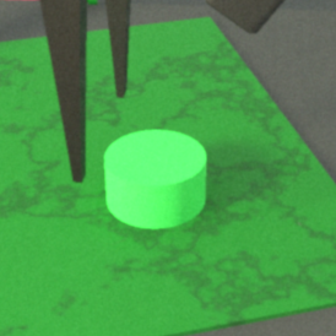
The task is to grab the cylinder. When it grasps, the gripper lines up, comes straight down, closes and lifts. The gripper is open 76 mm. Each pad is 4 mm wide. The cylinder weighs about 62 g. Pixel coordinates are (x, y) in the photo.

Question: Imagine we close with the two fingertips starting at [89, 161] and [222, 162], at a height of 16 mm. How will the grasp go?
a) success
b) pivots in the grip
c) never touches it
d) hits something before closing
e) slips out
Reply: a
